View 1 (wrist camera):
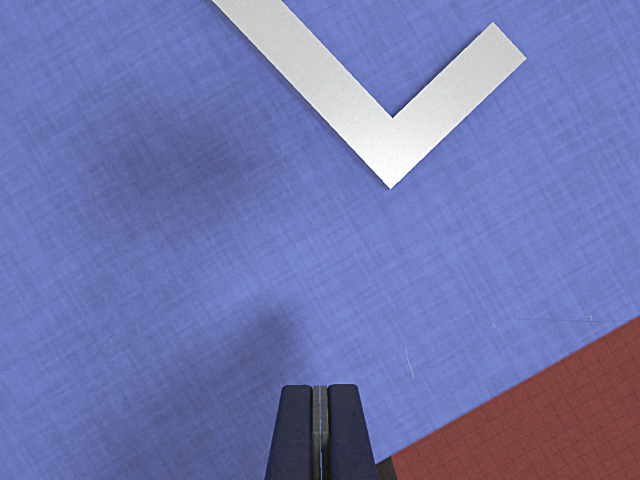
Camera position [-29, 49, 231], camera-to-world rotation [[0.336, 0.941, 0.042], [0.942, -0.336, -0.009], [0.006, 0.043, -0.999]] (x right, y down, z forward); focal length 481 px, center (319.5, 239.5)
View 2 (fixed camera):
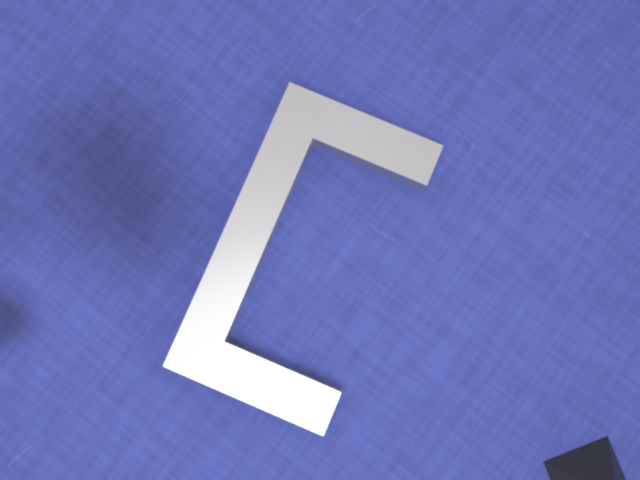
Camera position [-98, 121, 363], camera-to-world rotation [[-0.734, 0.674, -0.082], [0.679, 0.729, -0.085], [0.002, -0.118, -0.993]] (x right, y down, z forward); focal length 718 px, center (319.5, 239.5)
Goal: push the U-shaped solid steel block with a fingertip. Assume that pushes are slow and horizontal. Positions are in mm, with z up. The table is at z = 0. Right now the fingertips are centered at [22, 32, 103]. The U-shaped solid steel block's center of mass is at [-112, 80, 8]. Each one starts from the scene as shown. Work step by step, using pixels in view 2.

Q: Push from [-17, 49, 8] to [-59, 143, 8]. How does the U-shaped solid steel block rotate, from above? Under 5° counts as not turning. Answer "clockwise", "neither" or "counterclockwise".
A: Center of mass: [283, 245]
Path: [97, 331] to [289, 415]
Looking along the push, its line passes 75 mm right of the center of mass.
Pushing on the right turns it counterclockwise.
Answer: counterclockwise

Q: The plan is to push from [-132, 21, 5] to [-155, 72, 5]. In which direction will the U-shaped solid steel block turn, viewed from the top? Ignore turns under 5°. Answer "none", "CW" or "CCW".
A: Center of mass: [283, 245]
Path: [233, 135] to [336, 178]
Looking along the push, its line passes 42 mm left of the center of mass.
Pushing on the left turns it clockwise.
Answer: CW

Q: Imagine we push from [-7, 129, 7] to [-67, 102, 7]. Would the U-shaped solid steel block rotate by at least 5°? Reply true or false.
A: Center of mass: [283, 245]
Path: [190, 468] to [245, 342]
Looking along the push, its line passes 2 mm right of the center of mass.
That leaves almost no lever to turn it.
Answer: false

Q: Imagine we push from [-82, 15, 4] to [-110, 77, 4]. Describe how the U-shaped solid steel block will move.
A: Center of mass: [283, 245]
Path: [153, 192] to [276, 244]
Looking along the push, its line passes 1 mm right of the center of mass.
That leaves almost no lever to turn it.
Answer: It slides along with almost no turn.

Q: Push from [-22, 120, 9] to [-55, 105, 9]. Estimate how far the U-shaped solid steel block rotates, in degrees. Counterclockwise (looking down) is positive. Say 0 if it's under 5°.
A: Center of mass: [283, 245]
Path: [200, 433] to [231, 363]
Looking along the push, its line passes 1 mm left of the center of mass.
That leaves almost no lever to turn it.
Answer: 0
